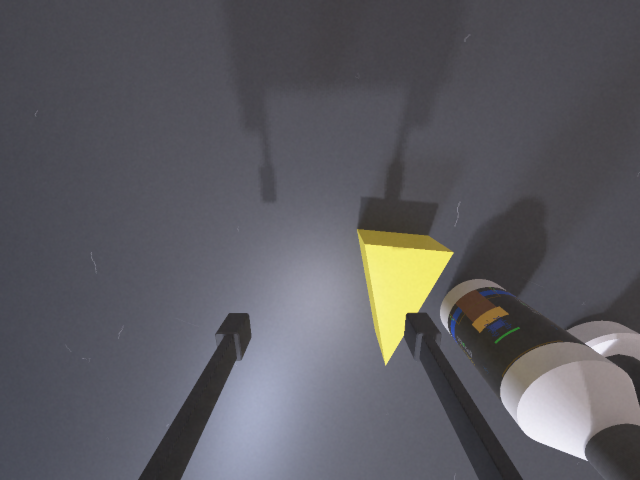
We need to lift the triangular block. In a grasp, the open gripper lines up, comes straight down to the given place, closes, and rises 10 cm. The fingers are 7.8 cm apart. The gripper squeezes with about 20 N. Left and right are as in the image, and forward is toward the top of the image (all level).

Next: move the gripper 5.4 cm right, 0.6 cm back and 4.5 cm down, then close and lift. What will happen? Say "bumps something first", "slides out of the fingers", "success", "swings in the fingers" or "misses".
misses

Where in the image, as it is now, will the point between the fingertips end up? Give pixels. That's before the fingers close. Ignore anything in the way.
(404, 293)

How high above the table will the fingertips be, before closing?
4.6 cm
